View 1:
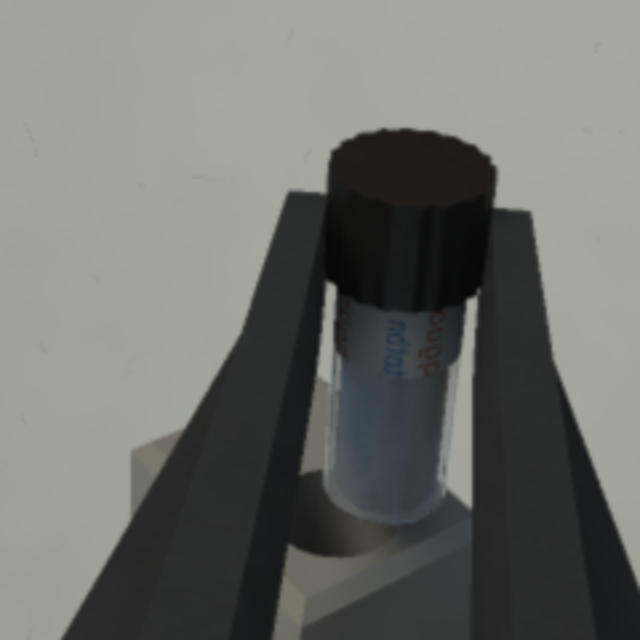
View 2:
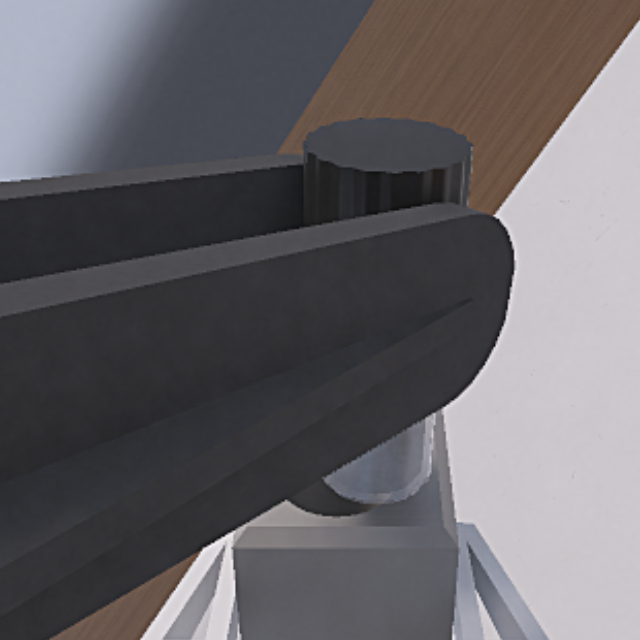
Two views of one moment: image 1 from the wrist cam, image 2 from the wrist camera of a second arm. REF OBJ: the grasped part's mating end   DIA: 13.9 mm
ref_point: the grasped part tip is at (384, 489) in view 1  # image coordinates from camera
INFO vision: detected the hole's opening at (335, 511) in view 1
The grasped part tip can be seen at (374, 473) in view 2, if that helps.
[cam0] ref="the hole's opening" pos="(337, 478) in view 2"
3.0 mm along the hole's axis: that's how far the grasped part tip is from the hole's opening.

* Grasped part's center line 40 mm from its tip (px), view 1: (412, 179)
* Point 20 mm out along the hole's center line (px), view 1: (344, 370)
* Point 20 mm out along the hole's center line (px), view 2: (335, 343)
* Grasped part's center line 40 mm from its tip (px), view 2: (387, 158)
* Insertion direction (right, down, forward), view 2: [0.00, 0.81, 0.58]
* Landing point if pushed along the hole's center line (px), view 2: (374, 492)
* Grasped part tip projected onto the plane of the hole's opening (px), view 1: (382, 509)
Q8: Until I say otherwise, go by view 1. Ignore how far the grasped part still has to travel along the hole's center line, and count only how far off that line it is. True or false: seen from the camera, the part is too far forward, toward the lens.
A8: False
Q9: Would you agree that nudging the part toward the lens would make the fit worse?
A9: No
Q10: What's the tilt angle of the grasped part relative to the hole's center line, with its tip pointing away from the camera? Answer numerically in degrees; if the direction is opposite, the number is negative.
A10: -2
